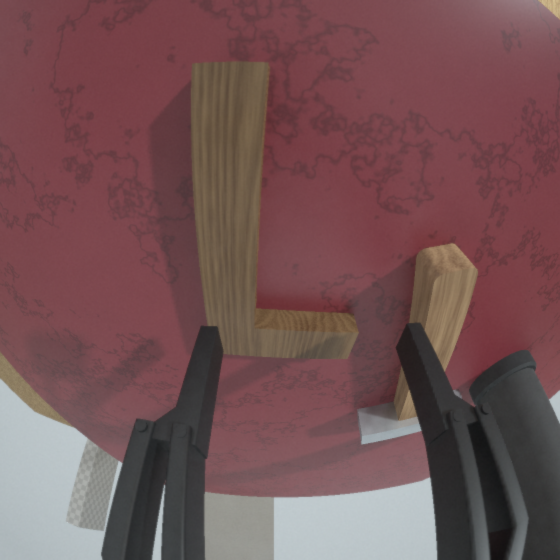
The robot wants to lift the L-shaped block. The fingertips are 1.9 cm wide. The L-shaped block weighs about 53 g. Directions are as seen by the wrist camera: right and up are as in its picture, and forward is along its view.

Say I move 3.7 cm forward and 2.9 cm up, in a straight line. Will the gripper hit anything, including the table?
Yes.

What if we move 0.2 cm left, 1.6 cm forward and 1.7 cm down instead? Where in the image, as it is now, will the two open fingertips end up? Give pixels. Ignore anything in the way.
[224, 363] and [383, 360]
